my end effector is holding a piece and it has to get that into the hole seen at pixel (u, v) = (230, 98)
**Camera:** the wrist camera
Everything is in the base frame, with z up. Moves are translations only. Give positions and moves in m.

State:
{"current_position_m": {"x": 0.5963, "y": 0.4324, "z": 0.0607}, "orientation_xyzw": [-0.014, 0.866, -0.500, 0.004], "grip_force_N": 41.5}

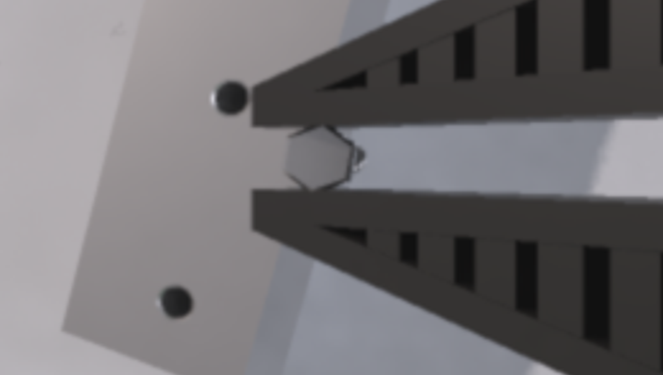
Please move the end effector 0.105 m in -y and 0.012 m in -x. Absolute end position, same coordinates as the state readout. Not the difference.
{"x": 0.5843, "y": 0.3274, "z": 0.0607}
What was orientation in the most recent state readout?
[-0.014, 0.866, -0.500, 0.004]
